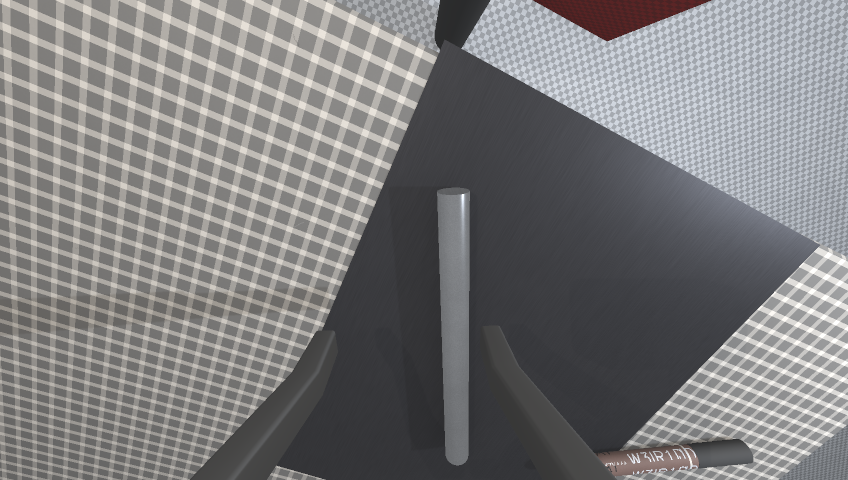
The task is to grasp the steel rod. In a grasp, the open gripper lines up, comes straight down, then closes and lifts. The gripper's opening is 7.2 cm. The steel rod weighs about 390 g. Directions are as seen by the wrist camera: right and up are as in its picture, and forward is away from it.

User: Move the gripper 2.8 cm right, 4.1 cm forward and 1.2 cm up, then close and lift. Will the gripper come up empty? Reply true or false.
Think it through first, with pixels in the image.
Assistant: Open fingertips: (398, 302) and (513, 299)
Their height above the table: 0.6 cm
Way in: clear.
The fingers overlap it by 1.2 cm from their tips.
Width at the pads: 1.7 cm
Once gripped, the pads press on it head-on.
Weight: about 390 g
Center of mass: (455, 345), 3.3 cm horizontally from the middle of where it's gripped
The pads can hold that.
Answer: false
